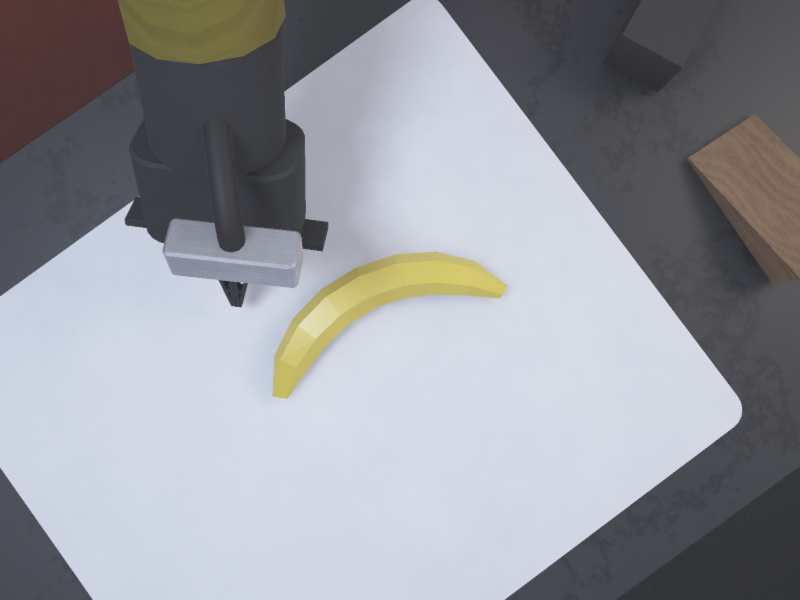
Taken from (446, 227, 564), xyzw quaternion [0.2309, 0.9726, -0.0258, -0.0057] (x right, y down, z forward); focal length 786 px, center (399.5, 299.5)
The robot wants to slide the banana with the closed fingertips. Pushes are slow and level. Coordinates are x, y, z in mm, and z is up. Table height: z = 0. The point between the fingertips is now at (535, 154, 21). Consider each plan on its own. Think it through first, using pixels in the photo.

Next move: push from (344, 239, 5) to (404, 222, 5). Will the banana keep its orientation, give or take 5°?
Center of mass: (371, 301)
Path: (535, 291) to (449, 309)
Looking along the push, its line passes 16 mm left of the center of mass.
The fingertip meets that side 39° from head-on, so it slides along it, and the force ends up near the center of mass.
Answer: Yes.

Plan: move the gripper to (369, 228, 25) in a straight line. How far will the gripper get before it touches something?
Path of the gripper's tip: (237, 304) to (500, 291)
Height above the table: 21 mm to 25 mm
After 52 mm, a finger hits the banana at (316, 303).
Answer: About 52 mm
